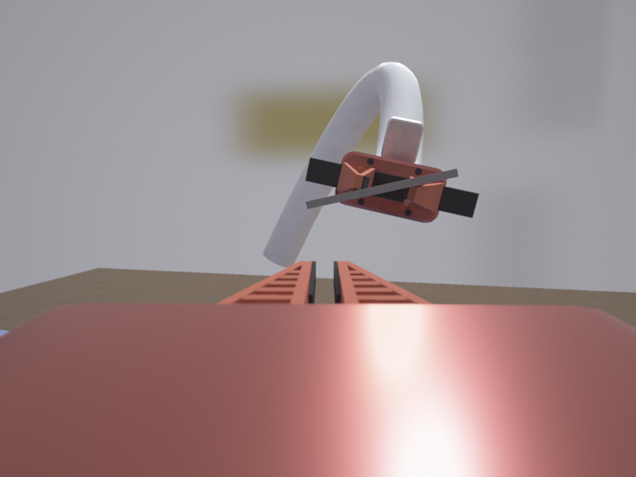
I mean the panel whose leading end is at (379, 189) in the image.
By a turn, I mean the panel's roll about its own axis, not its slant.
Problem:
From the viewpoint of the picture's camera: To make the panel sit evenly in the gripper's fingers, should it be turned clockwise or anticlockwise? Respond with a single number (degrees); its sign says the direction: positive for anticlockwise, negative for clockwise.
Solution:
-25

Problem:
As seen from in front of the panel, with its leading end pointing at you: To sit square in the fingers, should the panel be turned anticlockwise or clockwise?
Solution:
Clockwise

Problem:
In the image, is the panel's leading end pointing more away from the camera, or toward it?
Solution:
Toward

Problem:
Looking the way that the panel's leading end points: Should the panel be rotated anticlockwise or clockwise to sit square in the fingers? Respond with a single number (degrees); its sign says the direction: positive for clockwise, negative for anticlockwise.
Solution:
-25
